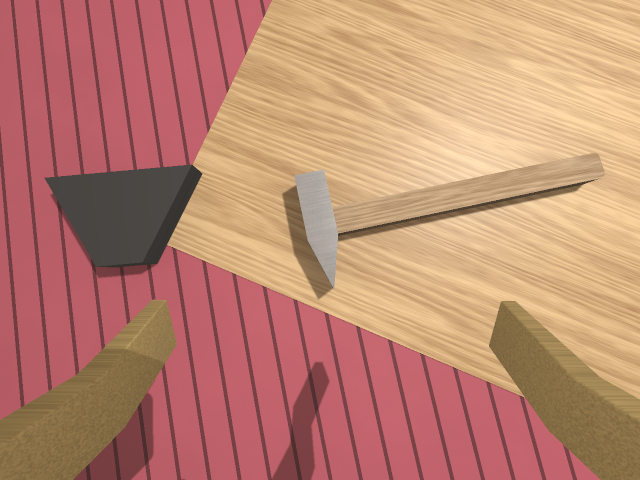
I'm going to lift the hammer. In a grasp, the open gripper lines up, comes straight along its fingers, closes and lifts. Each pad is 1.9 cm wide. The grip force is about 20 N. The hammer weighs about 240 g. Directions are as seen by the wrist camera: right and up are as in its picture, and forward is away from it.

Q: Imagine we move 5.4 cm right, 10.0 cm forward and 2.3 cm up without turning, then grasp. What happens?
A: A finger hits the hammer on the way in.

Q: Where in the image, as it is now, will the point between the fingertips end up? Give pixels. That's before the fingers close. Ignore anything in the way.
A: [408, 248]

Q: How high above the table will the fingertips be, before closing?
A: 1.8 cm

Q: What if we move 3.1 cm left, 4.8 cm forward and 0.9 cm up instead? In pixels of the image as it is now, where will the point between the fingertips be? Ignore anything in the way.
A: [265, 278]

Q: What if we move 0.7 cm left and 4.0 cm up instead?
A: [312, 203]

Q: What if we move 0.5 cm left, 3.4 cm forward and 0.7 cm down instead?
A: [317, 319]

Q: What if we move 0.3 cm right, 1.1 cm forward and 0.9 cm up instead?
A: [340, 292]
